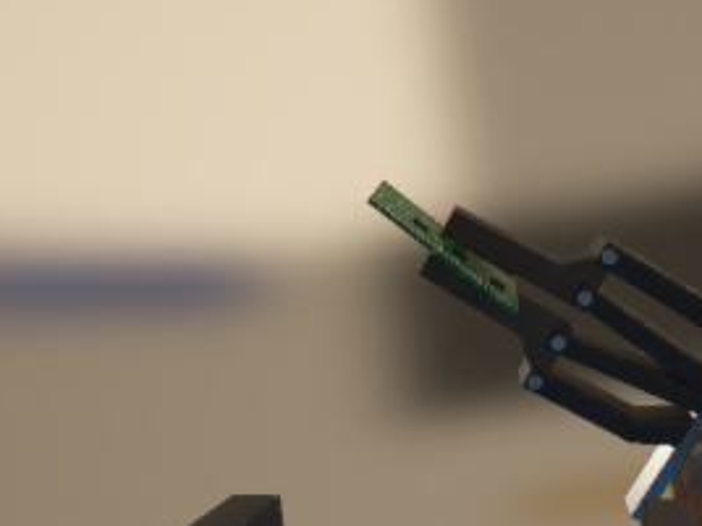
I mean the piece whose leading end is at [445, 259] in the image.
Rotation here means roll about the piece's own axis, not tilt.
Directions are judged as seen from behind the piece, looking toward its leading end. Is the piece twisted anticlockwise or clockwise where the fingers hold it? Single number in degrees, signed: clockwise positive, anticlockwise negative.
-9

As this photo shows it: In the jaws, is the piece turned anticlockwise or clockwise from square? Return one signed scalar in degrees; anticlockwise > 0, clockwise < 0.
-9

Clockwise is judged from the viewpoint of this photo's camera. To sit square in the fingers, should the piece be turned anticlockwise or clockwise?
anticlockwise
